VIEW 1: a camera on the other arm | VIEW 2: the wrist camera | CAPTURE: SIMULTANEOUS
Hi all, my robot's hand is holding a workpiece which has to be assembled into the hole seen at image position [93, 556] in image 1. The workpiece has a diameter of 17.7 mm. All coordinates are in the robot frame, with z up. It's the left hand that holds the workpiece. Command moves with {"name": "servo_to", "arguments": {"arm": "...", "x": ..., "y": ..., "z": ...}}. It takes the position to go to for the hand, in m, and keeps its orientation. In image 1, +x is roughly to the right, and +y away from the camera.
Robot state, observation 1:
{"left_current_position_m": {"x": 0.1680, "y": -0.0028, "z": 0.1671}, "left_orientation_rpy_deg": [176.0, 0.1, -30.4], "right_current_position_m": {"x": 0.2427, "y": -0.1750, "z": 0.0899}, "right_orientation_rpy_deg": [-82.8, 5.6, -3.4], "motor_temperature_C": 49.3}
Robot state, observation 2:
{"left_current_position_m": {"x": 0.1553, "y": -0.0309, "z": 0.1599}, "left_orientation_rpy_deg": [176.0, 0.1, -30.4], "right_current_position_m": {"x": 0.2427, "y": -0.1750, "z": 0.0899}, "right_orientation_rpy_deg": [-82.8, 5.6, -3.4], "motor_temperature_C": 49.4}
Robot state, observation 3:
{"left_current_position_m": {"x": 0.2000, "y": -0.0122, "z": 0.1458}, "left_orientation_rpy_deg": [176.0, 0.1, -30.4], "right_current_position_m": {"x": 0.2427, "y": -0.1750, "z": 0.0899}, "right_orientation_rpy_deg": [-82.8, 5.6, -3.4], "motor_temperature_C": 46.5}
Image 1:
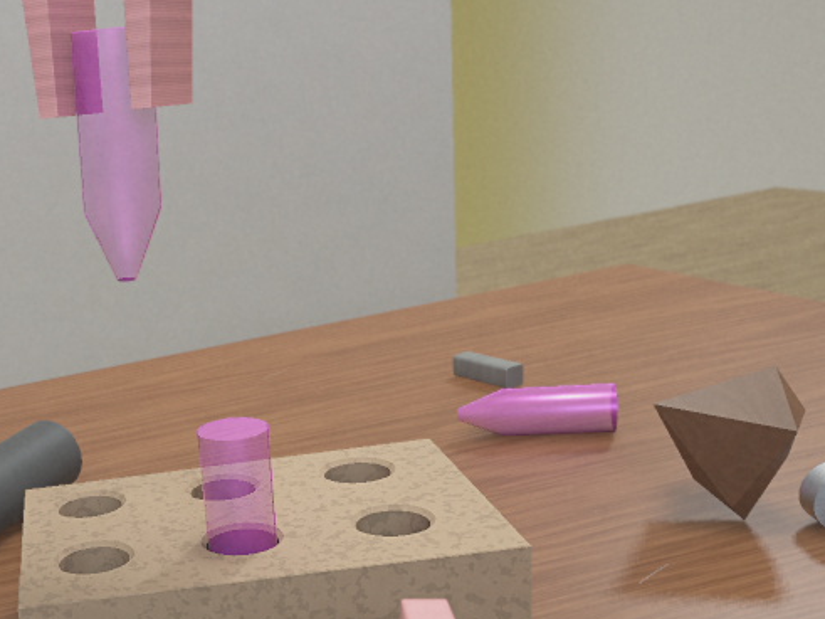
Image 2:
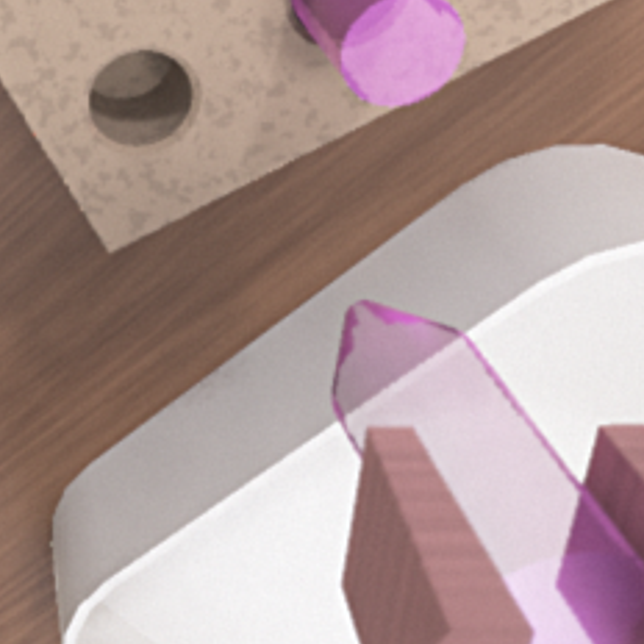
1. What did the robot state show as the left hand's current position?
{"x": 0.2000, "y": -0.0122, "z": 0.1458}

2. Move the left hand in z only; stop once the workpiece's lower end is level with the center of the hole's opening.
{"name": "servo_to", "arguments": {"arm": "left", "x": 0.2000, "y": -0.0122, "z": 0.0734}}

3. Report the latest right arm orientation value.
[-82.8, 5.6, -3.4]

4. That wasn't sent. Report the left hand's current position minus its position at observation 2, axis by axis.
{"x": 0.0447, "y": 0.0187, "z": -0.0141}
